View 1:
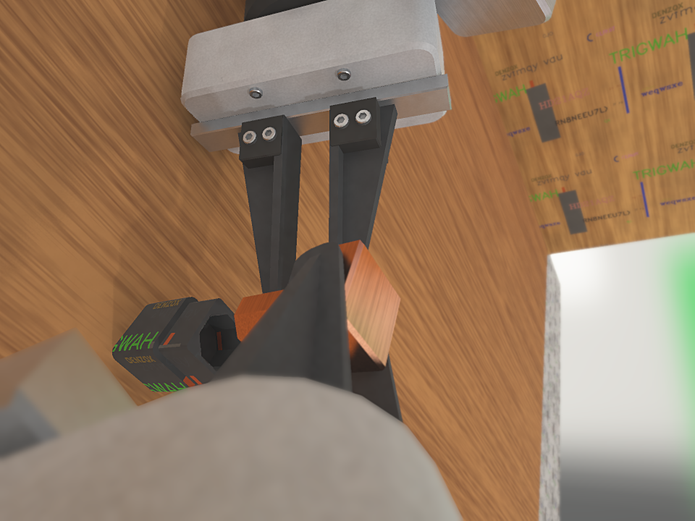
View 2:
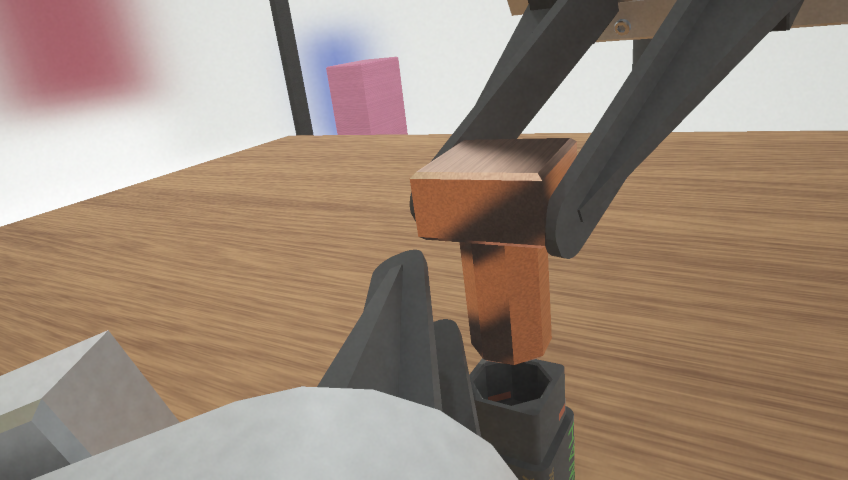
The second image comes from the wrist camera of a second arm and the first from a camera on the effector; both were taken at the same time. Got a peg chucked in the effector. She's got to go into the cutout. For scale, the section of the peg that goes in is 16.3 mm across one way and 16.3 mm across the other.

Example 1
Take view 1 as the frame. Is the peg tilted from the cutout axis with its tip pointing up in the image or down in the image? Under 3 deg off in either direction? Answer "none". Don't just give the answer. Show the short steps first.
Tip at [252, 322]
30 mm back along its center line: [333, 311]
If it were straight, that would be at [331, 313]
The difference has a component of 2.7 px up in the image
At about 3.68 px/mm, that's 2.7 / 3.68 = 0.7 mm
Its tail end leans asin(0.7 / 30) = 1° that way, so its tip points down in the image
=> none
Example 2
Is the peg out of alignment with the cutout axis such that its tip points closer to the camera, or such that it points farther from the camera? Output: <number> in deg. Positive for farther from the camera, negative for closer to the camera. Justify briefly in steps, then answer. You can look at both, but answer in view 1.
If it were straight, the peg would be seen about 45° from end-on
It's seen about 47° from end-on
Its tail end leans 47 - 45 = 2° farther from the camera, so its tip points closer to the camera
=> -2
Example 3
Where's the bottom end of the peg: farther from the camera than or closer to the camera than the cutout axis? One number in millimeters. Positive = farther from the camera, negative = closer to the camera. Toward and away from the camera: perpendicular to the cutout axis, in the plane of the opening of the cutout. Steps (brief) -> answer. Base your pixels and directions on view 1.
View 1: tip at [252, 322], cutout at [222, 341]
View 2: tip at [511, 344], cutout at [510, 379]
Let g be the gap along the axis, d the offset away from view 1's camera, and s the offset downward in view 1
s ≈ -4.6 mm
In view 1 it looks 9.2 mm out along the axis: 0.66 g + 0.75 d + 0.02 s = 9.2
In view 2 it looks 7.6 mm out along the axis: 0.81 g - 0.19 d + 0.55 s = 7.6
Solving: g = 12.8 mm, d = 1.1 mm
=> 1.1
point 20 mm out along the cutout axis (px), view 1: [268, 336]
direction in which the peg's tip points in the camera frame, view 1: [-0.83, 0.18, 0.52]
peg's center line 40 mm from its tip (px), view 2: [497, 170]
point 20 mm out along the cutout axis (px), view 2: [506, 305]
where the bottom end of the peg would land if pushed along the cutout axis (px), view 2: [514, 391]
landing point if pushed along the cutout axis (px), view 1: [224, 326]
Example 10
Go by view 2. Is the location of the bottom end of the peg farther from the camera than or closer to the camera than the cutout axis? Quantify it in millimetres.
closer, 4.7 mm
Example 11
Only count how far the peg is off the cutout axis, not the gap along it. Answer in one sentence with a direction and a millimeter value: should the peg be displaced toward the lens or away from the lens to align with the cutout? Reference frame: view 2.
It should be displaced 4.7 mm away from the lens.
